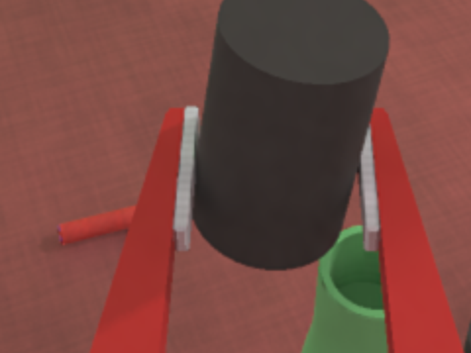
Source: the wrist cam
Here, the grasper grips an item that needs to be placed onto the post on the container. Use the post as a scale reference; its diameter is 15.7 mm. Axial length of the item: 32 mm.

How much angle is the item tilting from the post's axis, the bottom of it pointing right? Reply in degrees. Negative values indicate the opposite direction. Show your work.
Bottom at [266, 207]
30 mm back along its center line: [302, 35]
If it were straight, that would be at [275, 41]
The difference has a component of 25.3 px right
At about 8.18 px/mm, that's 25.3 / 8.18 = 3.1 mm
Its back end leans asin(3.1 / 30) = 6° that way, so its bottom points left
Answer: -6

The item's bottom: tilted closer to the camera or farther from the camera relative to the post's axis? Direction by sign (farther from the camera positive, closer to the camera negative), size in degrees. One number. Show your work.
Bottom at [266, 207]
30 mm back along its center line: [302, 35]
If it were straight, that would be at [275, 41]
The difference has a component of 10.5 px farther from the camera
At about 5.47 px/mm, that's 10.5 / 5.47 = 1.9 mm
Its back end leans asin(1.9 / 30) = 4° that way, so its bottom points closer to the camera
Answer: -4

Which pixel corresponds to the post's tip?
[374, 269]

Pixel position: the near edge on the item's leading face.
[257, 270]

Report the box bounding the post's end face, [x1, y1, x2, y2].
[318, 223, 429, 319]

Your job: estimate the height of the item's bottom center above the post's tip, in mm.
9.4 mm

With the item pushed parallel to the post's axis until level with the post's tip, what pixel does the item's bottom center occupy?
[264, 252]

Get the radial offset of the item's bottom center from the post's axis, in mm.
15.6 mm
